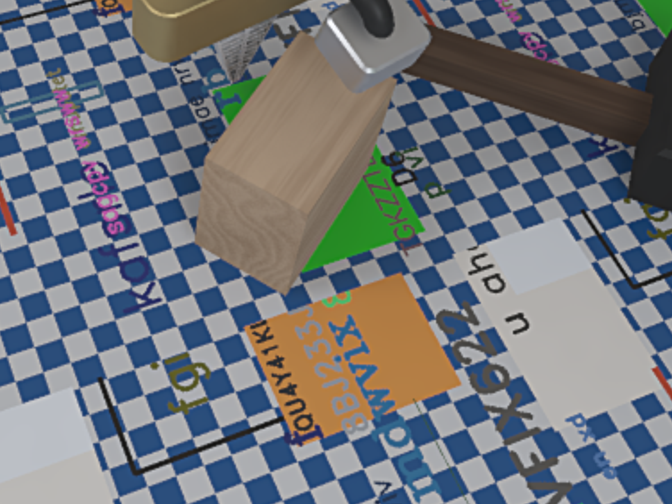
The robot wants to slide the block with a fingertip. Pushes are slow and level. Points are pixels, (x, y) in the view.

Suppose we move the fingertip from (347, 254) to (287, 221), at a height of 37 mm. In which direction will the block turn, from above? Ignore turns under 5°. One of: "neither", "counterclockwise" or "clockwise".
clockwise
